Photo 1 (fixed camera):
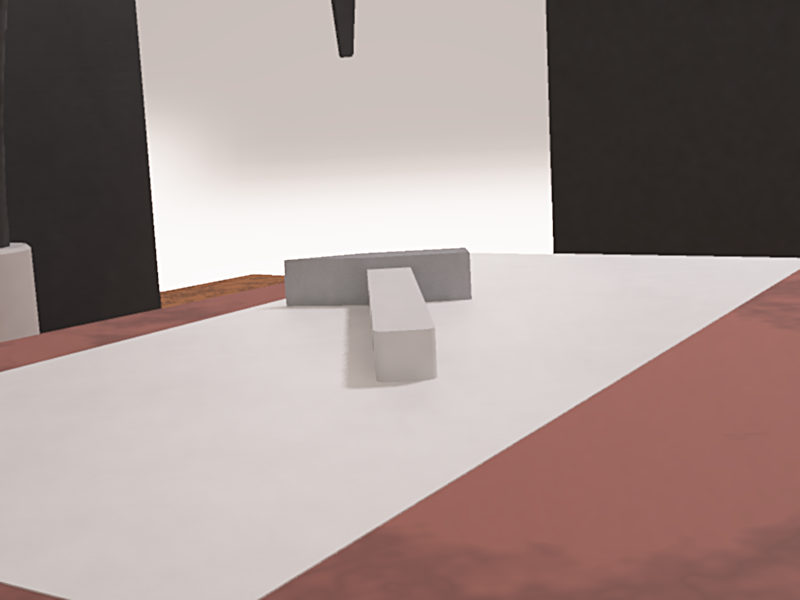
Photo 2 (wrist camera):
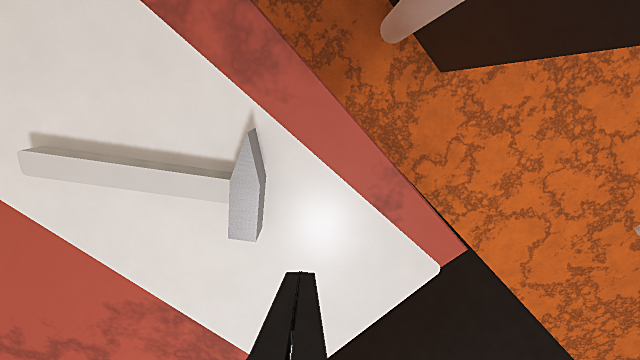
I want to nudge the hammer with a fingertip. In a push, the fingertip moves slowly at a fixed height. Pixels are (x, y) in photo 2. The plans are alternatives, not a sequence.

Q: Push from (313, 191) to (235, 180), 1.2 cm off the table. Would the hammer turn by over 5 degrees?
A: Yes

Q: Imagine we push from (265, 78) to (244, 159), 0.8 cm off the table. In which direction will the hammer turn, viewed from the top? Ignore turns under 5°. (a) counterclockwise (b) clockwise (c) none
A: c

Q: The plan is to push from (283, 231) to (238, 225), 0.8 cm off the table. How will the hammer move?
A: It slides, and turns clockwise by about 30° (seen from above).
